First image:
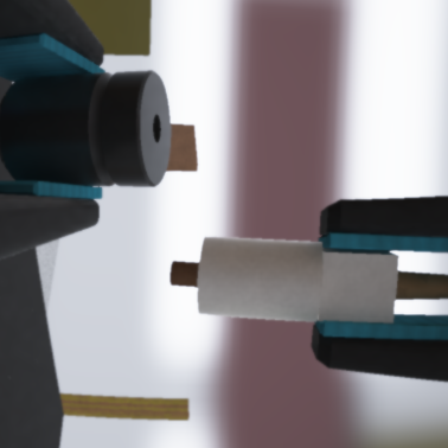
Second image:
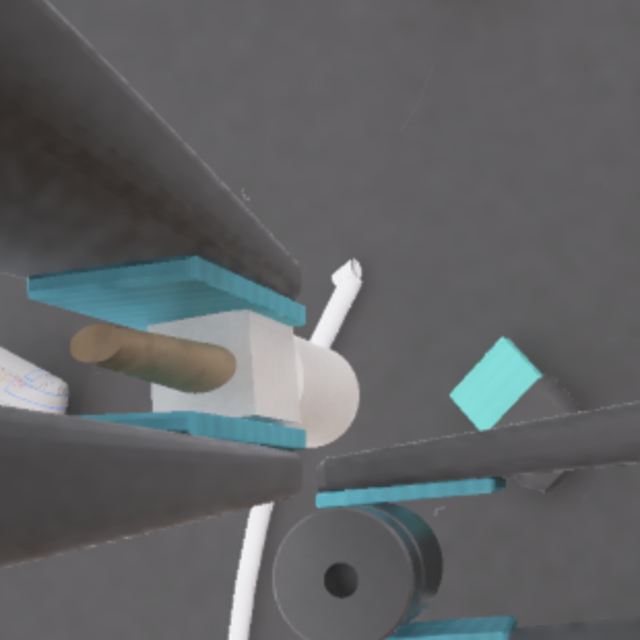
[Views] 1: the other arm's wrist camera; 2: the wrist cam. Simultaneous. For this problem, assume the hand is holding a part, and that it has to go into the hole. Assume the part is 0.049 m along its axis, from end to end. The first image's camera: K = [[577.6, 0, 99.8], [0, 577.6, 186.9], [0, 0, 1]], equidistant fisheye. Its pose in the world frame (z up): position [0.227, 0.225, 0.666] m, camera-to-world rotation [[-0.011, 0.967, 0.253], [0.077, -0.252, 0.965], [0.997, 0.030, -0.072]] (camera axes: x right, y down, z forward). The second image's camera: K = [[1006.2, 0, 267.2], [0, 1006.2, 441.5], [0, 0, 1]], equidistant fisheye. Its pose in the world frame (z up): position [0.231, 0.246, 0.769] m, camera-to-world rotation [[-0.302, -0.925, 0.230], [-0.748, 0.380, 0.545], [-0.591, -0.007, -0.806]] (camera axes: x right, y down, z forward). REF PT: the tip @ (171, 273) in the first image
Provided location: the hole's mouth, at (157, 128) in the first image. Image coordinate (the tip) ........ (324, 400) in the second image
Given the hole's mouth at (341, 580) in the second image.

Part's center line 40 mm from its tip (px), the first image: (441, 286)
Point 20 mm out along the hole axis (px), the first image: (291, 127)
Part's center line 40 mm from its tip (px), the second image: (155, 357)
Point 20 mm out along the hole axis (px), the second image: (290, 599)
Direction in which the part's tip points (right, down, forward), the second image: [0.39, 0.05, 0.92]
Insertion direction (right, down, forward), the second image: [0.32, 0.03, 0.95]
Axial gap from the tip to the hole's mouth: 3.1 mm
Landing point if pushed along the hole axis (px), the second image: (331, 402)
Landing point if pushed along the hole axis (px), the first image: (151, 271)

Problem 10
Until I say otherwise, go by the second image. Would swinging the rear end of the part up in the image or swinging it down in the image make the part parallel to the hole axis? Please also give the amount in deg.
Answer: Down, 1°

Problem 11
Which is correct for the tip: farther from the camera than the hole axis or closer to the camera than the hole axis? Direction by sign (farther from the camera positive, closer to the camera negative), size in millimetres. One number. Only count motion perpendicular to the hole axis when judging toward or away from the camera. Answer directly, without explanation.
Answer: 0.1

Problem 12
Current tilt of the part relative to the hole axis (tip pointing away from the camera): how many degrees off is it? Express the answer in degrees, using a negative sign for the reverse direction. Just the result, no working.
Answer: -4

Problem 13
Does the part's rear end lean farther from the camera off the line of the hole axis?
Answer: Yes

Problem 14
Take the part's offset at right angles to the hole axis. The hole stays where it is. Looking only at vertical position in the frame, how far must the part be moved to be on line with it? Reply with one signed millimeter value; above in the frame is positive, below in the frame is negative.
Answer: -21.4 mm

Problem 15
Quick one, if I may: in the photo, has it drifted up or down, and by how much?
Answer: Up, 21.4 mm
